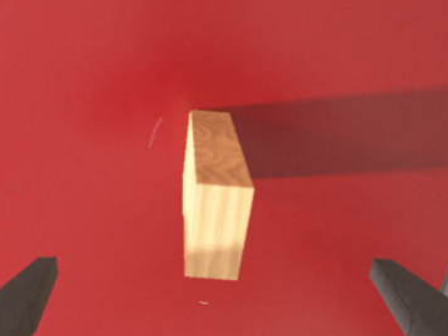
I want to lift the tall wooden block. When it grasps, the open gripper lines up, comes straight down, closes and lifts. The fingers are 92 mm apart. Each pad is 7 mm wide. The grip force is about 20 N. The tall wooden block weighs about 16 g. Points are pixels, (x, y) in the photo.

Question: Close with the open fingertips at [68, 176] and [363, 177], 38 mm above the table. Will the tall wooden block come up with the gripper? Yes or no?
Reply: Yes
